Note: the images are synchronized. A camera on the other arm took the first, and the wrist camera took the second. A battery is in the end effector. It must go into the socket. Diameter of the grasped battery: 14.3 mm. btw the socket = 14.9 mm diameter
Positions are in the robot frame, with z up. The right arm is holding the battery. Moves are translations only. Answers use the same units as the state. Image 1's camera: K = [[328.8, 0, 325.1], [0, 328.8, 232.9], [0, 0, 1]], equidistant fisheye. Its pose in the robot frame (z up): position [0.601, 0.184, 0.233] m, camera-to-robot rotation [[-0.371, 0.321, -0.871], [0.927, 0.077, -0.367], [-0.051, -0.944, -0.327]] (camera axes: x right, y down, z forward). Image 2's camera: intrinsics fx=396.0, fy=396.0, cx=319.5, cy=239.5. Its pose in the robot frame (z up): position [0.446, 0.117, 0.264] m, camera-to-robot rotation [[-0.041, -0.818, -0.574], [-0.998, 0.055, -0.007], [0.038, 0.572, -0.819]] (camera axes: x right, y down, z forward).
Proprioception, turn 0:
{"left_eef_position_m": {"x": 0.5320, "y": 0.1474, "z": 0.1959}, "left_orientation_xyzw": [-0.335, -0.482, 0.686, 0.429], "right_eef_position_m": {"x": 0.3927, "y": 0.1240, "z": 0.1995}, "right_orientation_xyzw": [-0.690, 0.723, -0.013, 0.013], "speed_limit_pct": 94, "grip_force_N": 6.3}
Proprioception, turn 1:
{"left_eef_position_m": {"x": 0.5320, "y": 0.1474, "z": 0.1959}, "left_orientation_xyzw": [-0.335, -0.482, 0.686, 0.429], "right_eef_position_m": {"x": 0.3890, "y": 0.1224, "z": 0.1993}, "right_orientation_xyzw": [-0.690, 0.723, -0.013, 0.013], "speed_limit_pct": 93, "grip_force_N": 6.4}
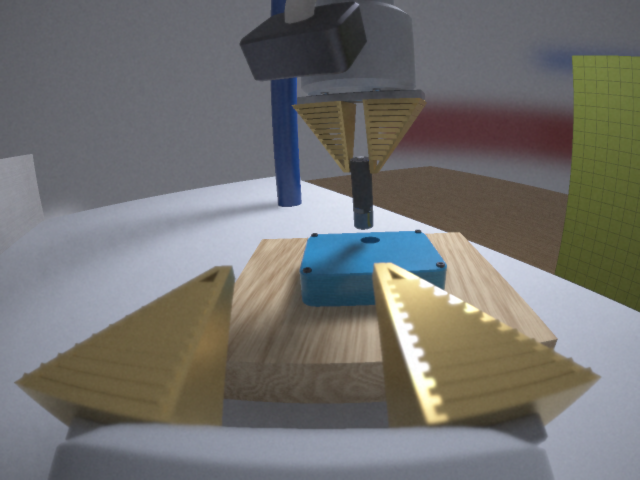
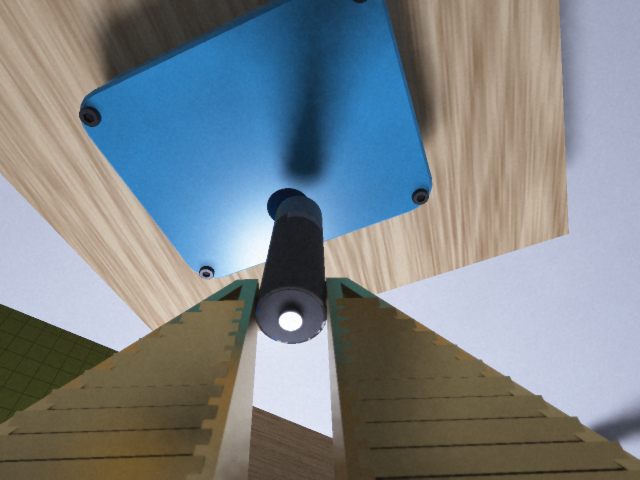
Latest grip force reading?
6.4 N
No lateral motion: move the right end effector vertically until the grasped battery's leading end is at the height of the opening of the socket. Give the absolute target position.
{"x": 0.3890, "y": 0.1224, "z": 0.1873}
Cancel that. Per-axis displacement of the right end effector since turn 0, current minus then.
{"x": -0.0037, "y": -0.0016, "z": -0.0002}
